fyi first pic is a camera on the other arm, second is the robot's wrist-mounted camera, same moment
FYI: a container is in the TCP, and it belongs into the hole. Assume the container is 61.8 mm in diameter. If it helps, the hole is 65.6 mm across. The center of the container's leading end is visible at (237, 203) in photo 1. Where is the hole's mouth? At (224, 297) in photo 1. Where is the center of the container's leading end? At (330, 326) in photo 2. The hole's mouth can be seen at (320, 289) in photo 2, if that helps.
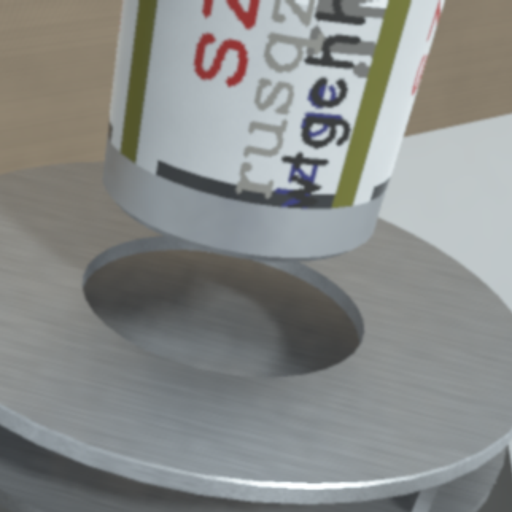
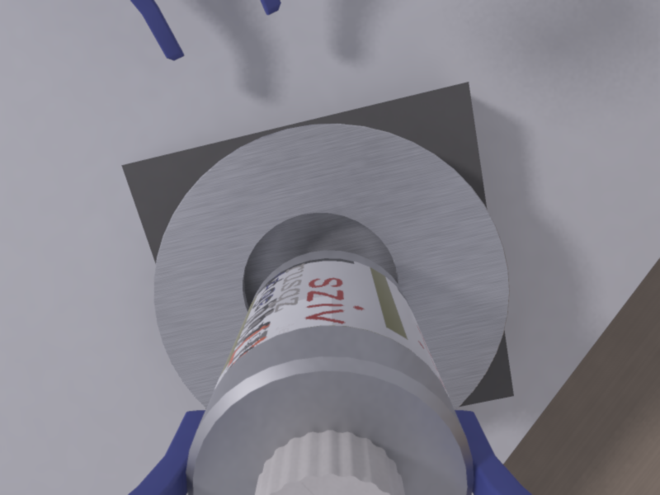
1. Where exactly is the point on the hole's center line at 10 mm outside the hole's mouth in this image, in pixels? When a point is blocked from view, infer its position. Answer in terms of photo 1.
(232, 258)
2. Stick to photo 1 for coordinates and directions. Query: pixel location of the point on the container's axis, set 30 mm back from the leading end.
(266, 67)
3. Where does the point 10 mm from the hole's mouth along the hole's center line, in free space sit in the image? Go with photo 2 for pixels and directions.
(320, 298)
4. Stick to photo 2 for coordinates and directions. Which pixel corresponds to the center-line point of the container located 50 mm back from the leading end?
(330, 403)
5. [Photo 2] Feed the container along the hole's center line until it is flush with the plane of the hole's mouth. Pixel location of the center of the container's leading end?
(330, 306)
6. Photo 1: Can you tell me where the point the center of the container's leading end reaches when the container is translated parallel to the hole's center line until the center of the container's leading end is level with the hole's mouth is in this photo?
(221, 280)
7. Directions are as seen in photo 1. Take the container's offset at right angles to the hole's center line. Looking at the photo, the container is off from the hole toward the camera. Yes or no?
No
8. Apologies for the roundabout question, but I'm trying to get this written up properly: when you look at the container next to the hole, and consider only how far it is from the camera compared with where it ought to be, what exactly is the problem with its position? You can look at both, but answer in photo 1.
It's too far from the camera
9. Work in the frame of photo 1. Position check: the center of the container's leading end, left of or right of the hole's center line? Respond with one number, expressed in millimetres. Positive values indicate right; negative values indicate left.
-1.4
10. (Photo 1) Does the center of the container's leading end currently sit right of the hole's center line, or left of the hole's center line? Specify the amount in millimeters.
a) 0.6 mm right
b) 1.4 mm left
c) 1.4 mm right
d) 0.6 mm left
b
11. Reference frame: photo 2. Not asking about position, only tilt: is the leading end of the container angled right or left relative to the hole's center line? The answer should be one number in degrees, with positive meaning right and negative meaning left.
0
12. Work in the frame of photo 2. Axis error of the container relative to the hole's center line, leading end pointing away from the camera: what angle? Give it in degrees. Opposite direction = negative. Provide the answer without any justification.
0
